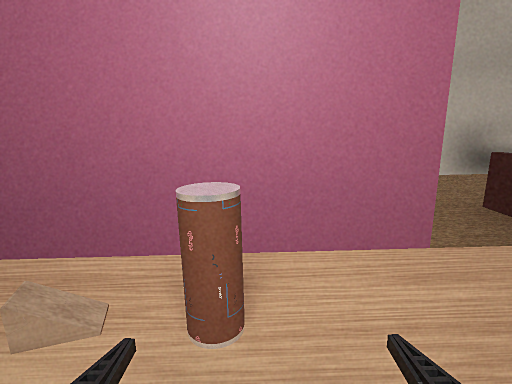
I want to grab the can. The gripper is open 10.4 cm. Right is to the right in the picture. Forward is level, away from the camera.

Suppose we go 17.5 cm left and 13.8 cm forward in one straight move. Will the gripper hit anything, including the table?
No.
